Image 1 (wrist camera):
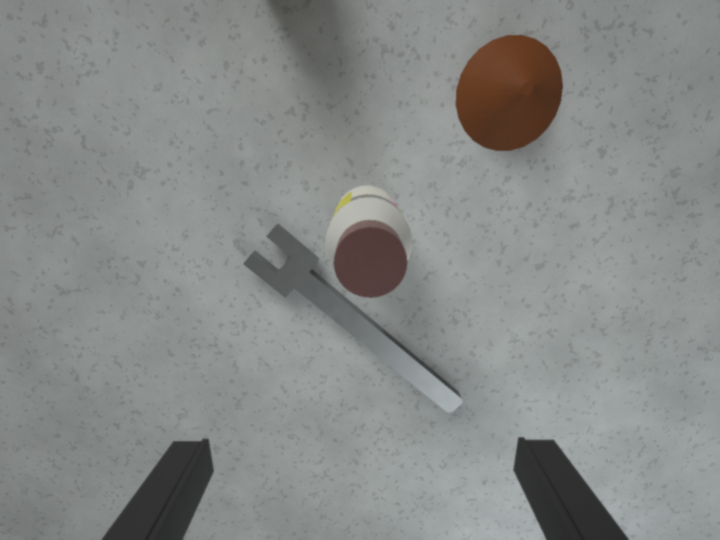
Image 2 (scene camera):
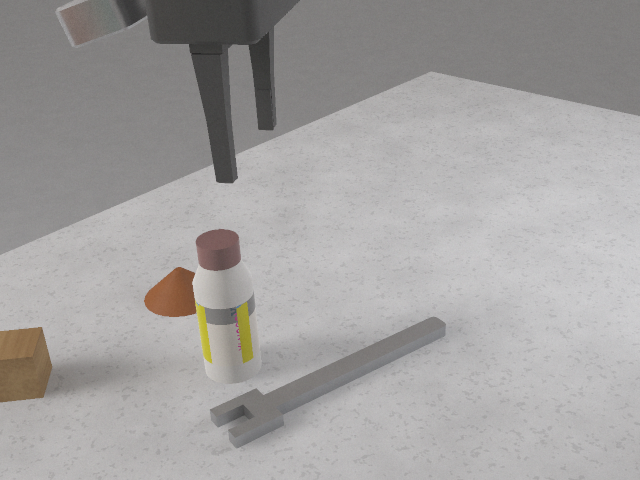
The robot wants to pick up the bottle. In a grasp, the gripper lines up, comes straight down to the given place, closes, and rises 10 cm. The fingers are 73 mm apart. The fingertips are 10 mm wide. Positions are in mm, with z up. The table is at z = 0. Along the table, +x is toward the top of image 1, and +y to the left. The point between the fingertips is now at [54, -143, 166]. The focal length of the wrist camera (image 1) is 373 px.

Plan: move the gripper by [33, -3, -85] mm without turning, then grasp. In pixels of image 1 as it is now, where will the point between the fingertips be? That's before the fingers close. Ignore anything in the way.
[368, 240]

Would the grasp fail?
No.
